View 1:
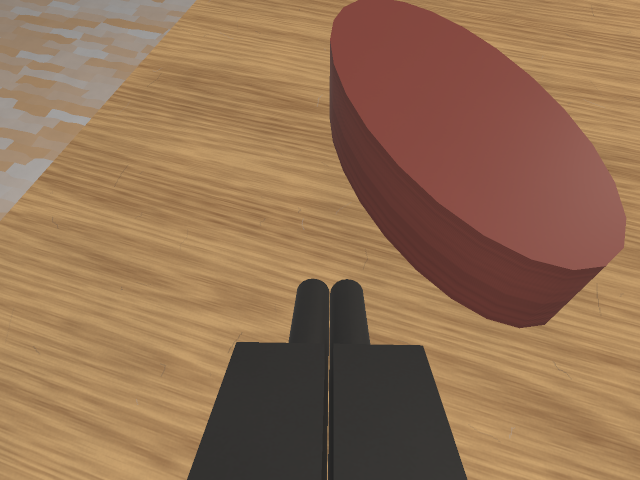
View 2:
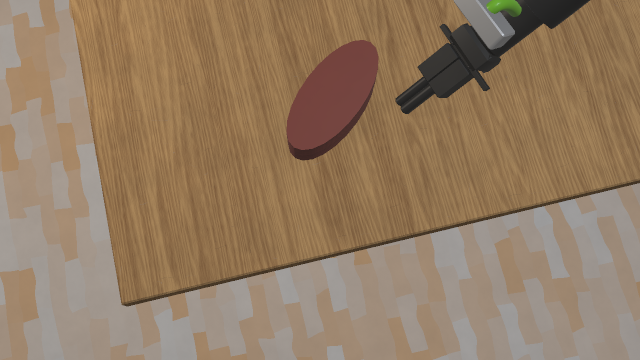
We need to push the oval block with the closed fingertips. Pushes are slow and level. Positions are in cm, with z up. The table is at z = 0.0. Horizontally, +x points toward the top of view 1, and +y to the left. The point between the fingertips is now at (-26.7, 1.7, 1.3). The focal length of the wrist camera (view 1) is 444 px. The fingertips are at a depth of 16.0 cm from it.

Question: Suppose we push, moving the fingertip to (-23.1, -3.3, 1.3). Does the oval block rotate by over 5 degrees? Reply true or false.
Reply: true
